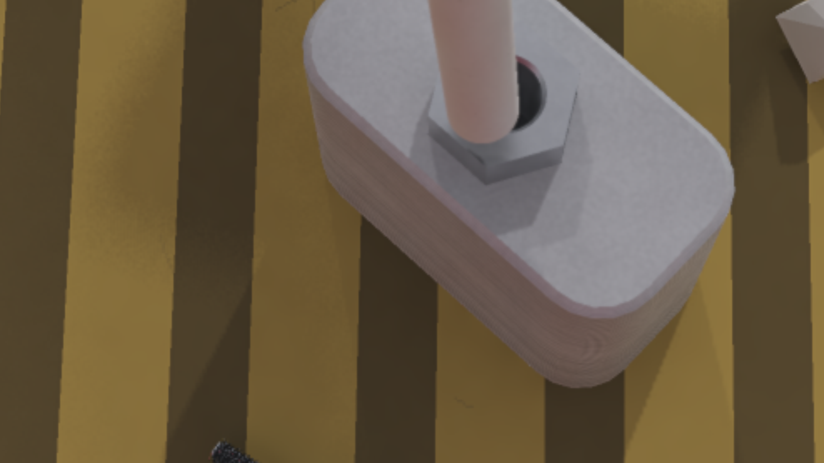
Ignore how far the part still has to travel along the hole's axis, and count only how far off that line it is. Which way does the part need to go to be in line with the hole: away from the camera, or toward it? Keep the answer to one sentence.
It needs to go away from the camera.
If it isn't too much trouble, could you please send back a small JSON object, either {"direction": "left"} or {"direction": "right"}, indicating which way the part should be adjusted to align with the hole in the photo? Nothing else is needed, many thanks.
{"direction": "right"}
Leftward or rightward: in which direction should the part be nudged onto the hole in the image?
Rightward
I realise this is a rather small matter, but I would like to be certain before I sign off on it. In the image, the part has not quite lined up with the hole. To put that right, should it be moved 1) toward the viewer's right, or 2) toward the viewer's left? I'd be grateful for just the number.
1
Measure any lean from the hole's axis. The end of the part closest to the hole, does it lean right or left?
It leans right.
